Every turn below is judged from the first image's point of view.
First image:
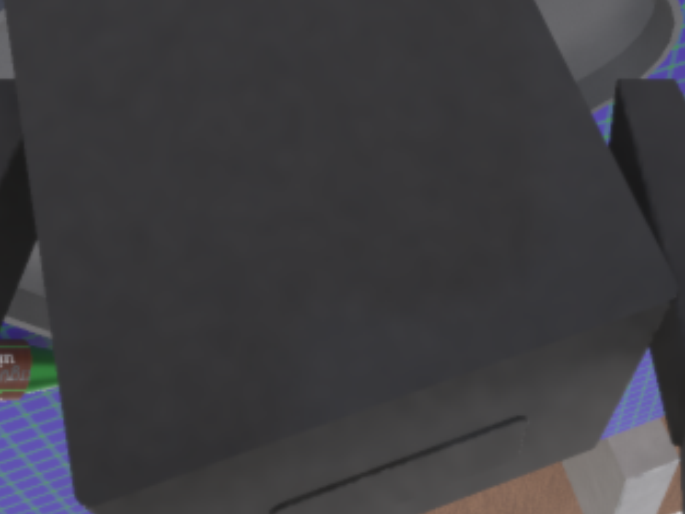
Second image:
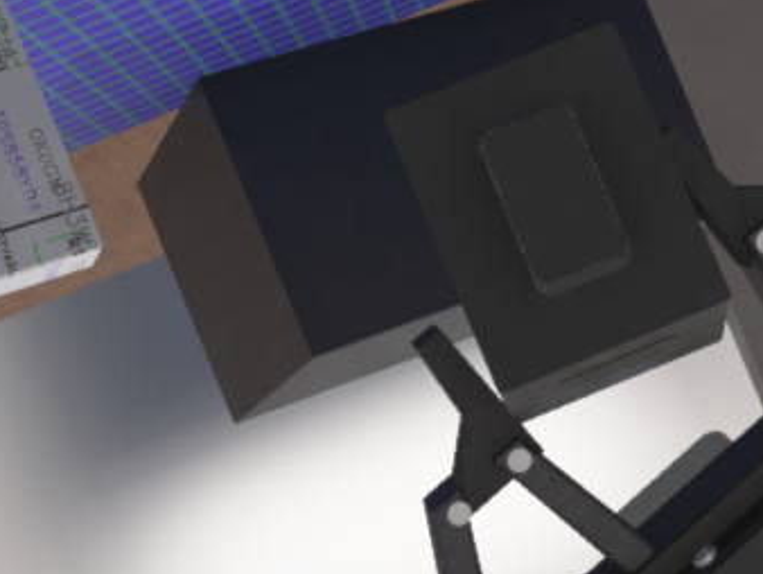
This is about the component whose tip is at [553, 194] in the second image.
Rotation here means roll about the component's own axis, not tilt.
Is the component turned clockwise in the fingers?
no
